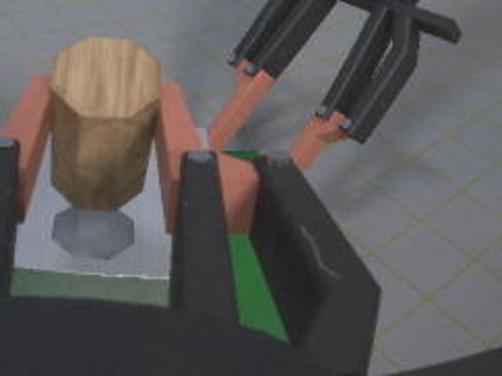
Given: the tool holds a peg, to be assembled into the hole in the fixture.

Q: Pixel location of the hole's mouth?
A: x=93, y=229
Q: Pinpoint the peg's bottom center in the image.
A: x=97, y=175
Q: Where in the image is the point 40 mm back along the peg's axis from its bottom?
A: x=105, y=88
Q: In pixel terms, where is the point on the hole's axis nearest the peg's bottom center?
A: x=100, y=139
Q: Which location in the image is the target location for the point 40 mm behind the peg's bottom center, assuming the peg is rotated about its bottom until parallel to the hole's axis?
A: x=106, y=63
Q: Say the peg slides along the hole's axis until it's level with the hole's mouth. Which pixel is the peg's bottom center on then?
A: x=90, y=266
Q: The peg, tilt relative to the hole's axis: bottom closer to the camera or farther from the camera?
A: farther
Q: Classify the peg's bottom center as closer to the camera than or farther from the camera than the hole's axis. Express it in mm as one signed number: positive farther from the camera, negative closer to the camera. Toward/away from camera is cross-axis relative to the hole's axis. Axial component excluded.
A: -17.7
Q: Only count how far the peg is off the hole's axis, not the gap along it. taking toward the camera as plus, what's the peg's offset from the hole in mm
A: +17.7 mm
